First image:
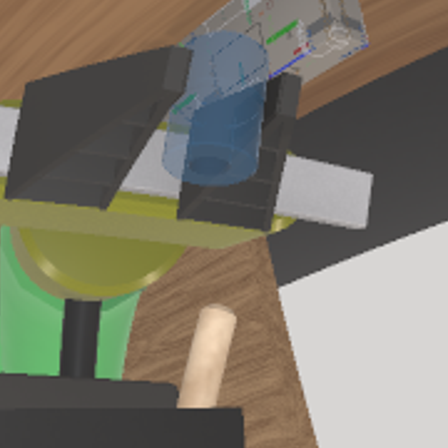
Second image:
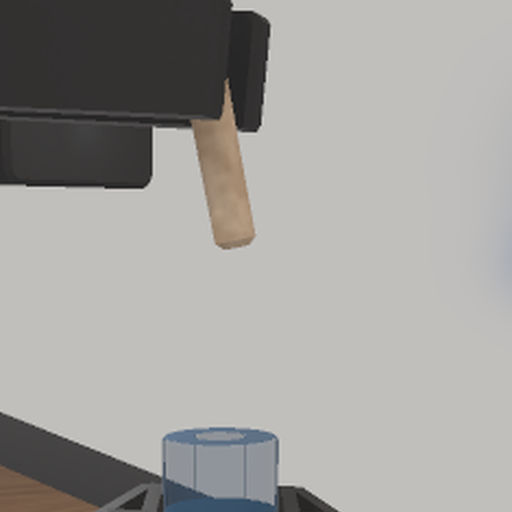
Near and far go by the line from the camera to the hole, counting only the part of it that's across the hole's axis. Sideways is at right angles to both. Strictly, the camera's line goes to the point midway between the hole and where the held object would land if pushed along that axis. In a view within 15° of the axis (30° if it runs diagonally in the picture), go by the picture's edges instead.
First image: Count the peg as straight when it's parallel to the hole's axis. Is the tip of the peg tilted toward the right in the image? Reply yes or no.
yes
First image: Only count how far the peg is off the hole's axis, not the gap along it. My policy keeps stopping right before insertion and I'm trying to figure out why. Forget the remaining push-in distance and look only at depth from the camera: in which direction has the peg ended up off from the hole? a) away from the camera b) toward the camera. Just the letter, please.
b
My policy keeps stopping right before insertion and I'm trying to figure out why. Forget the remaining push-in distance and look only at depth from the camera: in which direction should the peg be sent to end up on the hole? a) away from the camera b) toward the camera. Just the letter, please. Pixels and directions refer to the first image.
a
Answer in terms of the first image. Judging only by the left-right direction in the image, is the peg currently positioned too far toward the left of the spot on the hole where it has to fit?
No
